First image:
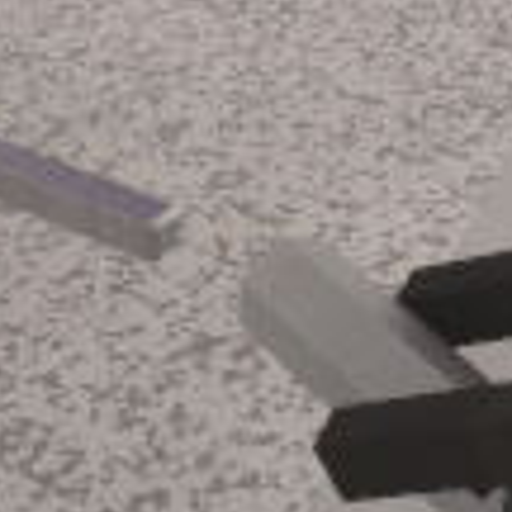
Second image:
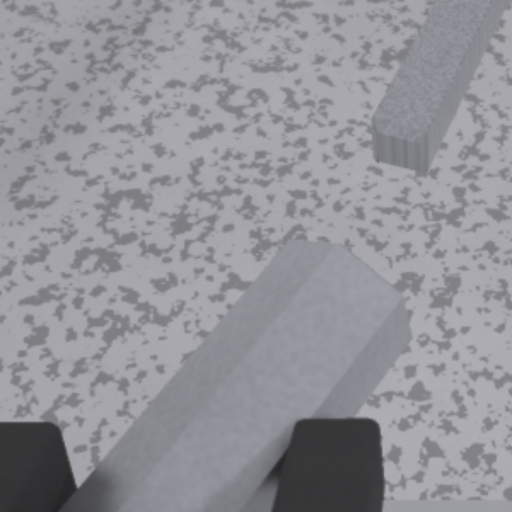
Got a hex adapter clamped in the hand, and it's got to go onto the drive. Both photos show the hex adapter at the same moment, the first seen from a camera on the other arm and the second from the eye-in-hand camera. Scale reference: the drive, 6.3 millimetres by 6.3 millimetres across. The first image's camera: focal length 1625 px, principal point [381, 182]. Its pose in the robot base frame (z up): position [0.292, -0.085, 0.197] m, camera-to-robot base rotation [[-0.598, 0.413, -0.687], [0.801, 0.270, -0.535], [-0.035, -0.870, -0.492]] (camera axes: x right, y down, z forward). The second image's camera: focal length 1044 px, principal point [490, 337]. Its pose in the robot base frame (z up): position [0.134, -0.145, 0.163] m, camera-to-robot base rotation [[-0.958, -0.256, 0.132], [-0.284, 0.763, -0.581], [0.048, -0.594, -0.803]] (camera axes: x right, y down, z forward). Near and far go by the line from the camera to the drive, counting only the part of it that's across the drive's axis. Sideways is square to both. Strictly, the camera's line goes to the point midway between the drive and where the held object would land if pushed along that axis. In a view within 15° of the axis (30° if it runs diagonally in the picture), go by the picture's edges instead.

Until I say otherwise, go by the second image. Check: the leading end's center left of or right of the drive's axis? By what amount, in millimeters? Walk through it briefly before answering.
Leading end at [353, 287], drive at [396, 152]
Gap along the axis ≈ 17.8 mm
Pushed straight on, it lands at [413, 166]
Its miss has a component of 21.0 px right
Scale that way ≈ 9.43 px/mm
Offset = 21.0 / 9.43 = 2.2 mm
Final answer: right, 2.2 mm
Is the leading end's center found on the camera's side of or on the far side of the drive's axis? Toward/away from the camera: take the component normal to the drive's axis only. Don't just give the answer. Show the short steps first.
The second image: leading end at [353, 287], drive at [396, 152]
The first image: leading end at [281, 280], drive at [169, 236]
Let g be the gap along the axis, d the offset away from the second image's camera, and s the offset to the right in the second image
s ≈ 2.2 mm
In the second image it looks 13.6 mm out along the axis: 0.73 g + 0.68 d - 0.01 s = 13.6
In the first image it looks 0.0 mm across the axis (down is positive): 0.93 d - 0.36 s = 0.0
Solving: g = 17.9 mm, d = 0.9 mm
Final answer: far side
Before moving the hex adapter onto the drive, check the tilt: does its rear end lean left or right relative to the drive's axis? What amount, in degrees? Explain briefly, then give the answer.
Leading end at [353, 287]
20 mm back along its center line: [225, 448]
If it were straight, that would be at [270, 456]
The difference has a component of 43.6 px left
At about 11.47 px/mm, that's 43.6 / 11.47 = 3.8 mm
Its rear end leans asin(3.8 / 20) = 11° that way, so its leading end points right
Final answer: left, 11°
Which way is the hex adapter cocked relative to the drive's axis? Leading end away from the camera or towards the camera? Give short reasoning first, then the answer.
If it were straight, the hex adapter would be seen about 55° from end-on
It's seen about 68° from end-on
Its rear end leans 68 - 55 = 13° away from the camera, so its leading end points towards the camera
Final answer: towards
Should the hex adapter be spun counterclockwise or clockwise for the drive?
Clockwise
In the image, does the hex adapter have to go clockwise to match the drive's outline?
Yes.
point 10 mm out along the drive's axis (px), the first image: [225, 258]
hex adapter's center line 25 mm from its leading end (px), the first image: [403, 390]
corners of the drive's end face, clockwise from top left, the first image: [153, 228], [180, 211], [184, 244], [157, 262]
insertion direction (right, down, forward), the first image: [-0.80, -0.27, 0.53]
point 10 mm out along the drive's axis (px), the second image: [363, 216]
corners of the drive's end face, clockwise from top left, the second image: [372, 127], [419, 139], [420, 175], [374, 164]
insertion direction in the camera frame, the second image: [0.28, -0.76, 0.58]
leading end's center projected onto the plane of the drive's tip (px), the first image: [179, 240]
